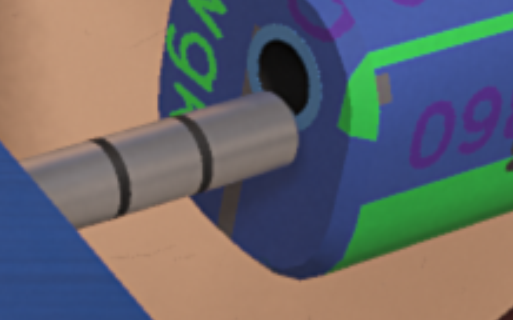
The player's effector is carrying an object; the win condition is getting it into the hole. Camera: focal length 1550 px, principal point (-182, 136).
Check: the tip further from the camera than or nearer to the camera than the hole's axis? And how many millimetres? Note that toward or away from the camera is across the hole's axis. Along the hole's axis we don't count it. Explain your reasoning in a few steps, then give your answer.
Tip at (280, 126), hole at (283, 78)
Gap along the axis ≈ 4.7 mm
Pushed straight in, it lands at (327, 113)
Its miss has a component of 31.7 px nearer to the camera
Scale that way ≈ 7.66 px/mm
Offset = 31.7 / 7.66 = 4.1 mm
Answer: nearer, 4.1 mm
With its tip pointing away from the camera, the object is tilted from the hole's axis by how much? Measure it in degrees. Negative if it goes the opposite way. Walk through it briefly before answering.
If it were straight, the object would be seen about 54° from end-on
It's seen about 54° from end-on
Its rear end leans 54 - 54 = 0°
Answer: 0
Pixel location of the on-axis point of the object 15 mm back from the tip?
(123, 173)
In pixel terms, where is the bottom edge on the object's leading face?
(288, 153)
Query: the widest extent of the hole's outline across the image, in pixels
80 px
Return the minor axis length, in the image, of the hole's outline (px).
50 px
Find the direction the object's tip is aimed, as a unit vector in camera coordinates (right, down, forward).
[0.91, -0.24, 0.34]
